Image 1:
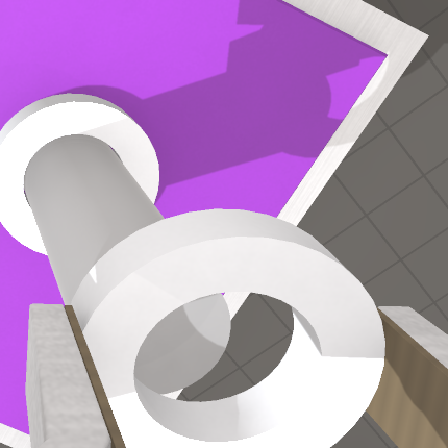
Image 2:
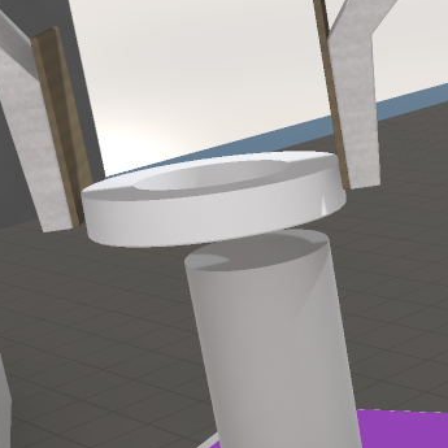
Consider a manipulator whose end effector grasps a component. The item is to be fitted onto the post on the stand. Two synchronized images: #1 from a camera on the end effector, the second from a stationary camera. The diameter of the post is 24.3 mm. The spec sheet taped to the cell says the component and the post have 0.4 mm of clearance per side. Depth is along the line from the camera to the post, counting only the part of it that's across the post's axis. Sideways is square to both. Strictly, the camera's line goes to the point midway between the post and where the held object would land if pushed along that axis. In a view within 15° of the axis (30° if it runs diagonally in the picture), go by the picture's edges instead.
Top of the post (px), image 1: x=154, y=331
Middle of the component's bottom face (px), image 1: x=205, y=333
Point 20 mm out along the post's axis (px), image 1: x=209, y=433
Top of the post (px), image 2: x=256, y=249
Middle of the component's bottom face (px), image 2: x=219, y=217
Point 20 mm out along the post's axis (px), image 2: x=235, y=131
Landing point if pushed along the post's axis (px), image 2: x=227, y=261
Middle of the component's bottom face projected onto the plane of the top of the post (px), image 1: x=185, y=302
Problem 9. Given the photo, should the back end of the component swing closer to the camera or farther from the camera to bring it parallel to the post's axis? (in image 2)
Closer
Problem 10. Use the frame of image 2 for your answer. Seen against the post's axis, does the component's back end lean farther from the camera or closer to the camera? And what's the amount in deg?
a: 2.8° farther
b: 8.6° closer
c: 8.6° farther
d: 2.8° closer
a
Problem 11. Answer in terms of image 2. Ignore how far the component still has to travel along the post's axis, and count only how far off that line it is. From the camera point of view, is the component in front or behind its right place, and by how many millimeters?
In front, 5 mm
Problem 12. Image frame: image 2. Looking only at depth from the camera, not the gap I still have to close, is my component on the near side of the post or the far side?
It's on the near side.
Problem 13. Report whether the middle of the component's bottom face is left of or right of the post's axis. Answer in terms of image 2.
Left
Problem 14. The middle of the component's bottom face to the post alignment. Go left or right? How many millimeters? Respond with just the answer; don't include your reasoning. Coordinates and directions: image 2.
Right, 5 mm
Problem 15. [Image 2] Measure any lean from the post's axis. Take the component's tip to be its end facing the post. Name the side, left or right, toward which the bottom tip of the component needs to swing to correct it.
right
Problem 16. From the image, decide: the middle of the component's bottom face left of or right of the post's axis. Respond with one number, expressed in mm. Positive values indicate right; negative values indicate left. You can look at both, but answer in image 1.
7
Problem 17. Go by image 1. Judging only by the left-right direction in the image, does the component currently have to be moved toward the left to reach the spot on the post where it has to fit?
Yes
